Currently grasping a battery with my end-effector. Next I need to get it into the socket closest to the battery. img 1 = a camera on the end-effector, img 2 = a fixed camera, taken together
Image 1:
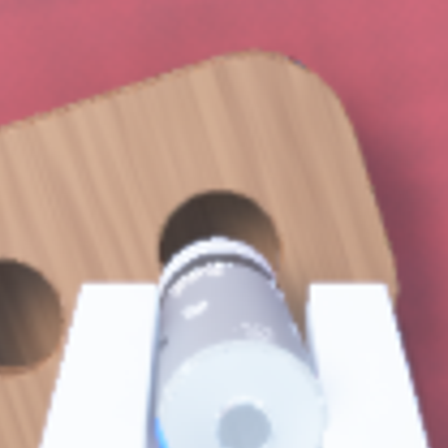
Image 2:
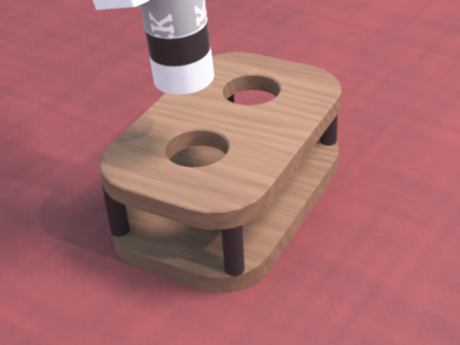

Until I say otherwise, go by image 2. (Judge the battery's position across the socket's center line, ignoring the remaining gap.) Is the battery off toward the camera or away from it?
away
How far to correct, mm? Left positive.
-1.4 mm
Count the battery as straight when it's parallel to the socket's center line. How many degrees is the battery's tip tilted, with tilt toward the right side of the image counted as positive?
2.5°
